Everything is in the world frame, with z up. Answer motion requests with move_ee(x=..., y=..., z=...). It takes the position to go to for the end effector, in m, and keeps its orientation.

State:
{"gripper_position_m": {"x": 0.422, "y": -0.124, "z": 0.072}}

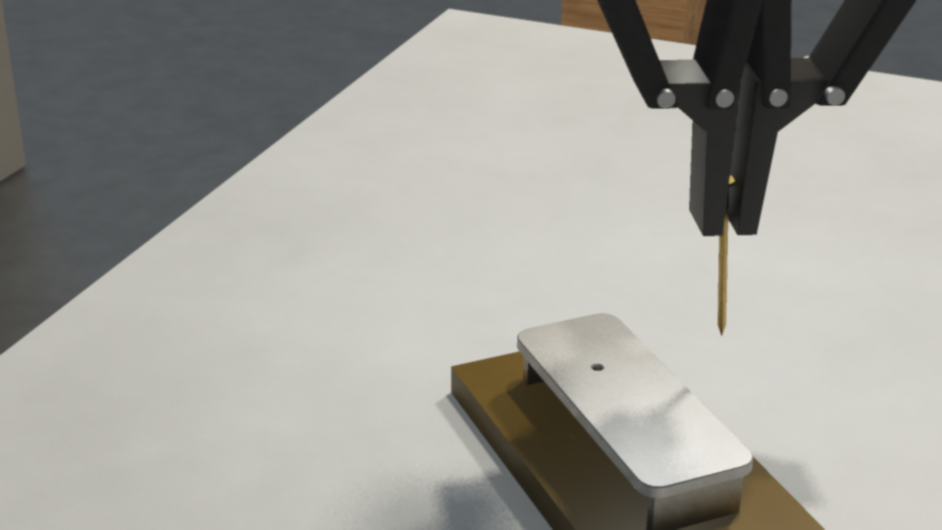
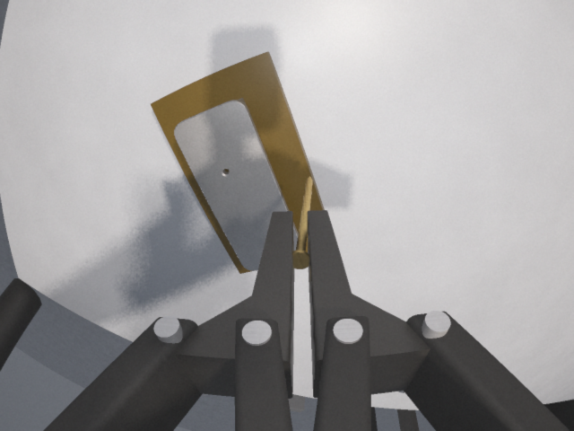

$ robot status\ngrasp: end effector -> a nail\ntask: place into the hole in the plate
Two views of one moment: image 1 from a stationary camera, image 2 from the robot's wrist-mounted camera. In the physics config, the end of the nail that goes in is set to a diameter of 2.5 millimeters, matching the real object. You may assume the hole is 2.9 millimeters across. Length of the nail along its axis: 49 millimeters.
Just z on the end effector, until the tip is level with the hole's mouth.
move_ee(x=0.422, y=-0.124, z=0.064)
